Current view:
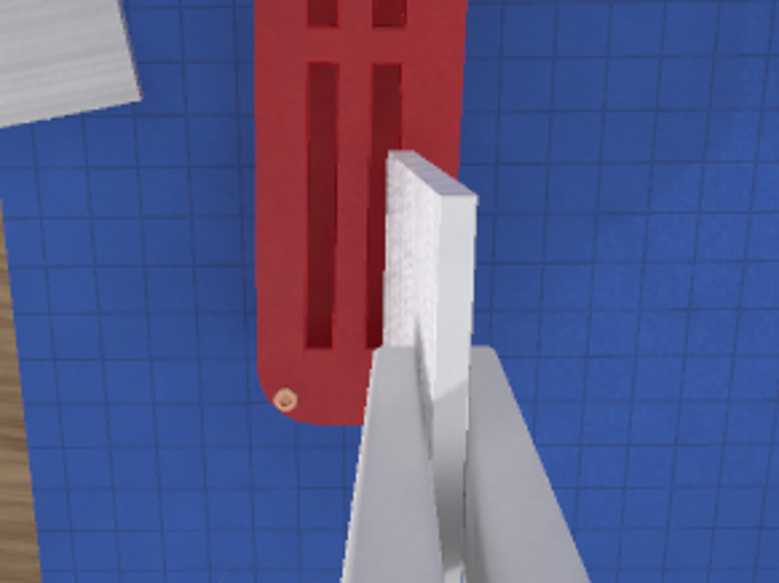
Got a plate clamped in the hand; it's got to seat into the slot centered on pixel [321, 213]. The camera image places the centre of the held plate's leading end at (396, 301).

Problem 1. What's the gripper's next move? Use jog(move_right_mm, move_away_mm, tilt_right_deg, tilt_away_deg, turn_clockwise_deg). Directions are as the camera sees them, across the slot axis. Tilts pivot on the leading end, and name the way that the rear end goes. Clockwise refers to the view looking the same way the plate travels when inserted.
jog(-12.9, -13.4, -3, 7, 0)

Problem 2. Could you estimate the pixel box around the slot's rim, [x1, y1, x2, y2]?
[306, 65, 336, 349]

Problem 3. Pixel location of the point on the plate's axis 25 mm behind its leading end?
(410, 331)

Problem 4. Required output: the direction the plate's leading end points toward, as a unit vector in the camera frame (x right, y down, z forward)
[-0.02, -0.25, 0.97]

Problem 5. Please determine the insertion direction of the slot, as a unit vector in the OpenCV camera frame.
[0.02, -0.36, 0.93]

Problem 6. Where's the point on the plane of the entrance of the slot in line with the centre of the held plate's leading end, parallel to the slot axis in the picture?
(393, 281)

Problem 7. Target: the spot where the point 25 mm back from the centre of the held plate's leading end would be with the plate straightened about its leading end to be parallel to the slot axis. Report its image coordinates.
(402, 350)
